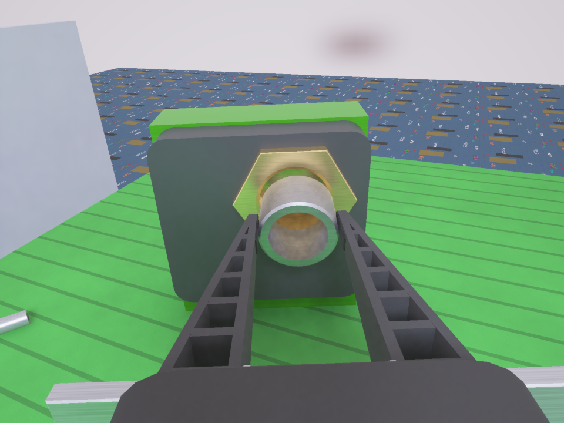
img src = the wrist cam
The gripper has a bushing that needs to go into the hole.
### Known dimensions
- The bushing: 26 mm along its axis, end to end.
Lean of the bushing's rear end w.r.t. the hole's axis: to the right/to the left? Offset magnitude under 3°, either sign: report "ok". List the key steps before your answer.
Leading end at [297, 207]
20 mm back along its center line: [298, 230]
If it were straight, that would be at [299, 227]
The difference has a component of 1.3 px to the left
At about 2.07 px/mm, that's 1.3 / 2.07 = 0.6 mm
Its rear end leans asin(0.6 / 20) = 2° that way, so its leading end points to the right
Answer: ok

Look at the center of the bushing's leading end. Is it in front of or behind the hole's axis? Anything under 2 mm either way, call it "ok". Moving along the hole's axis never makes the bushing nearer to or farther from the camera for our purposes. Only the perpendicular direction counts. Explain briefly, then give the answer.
Leading end at [297, 207], hole at [294, 203]
Gap along the axis ≈ 8.1 mm
Pushed straight in, it lands at [296, 200]
Its miss has a component of 2.3 px toward the viewer
Scale that way ≈ 1.63 px/mm
Offset = 2.3 / 1.63 = 1.4 mm
Answer: ok
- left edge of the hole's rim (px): [259, 206]
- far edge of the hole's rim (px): [297, 233]
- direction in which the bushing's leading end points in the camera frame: [0.01, -0.55, 0.84]
